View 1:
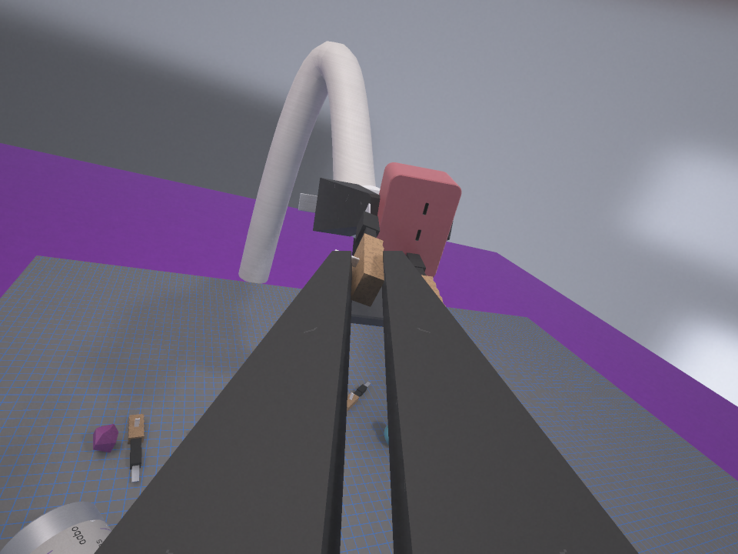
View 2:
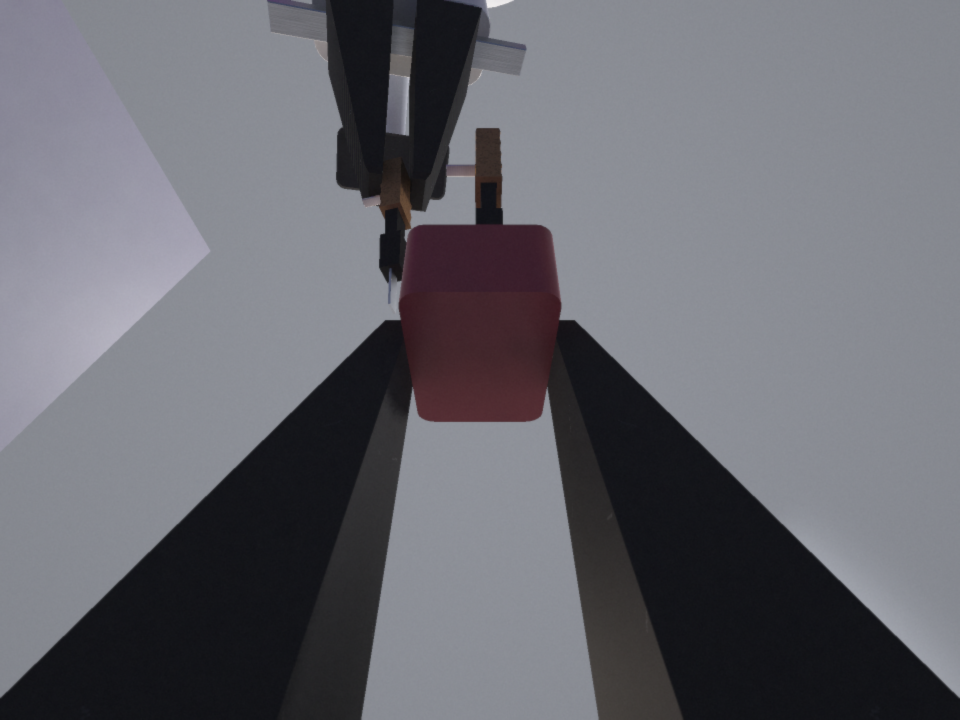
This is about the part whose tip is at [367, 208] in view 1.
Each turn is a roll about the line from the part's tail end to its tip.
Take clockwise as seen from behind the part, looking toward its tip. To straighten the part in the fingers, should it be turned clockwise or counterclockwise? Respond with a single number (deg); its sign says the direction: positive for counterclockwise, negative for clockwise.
+24
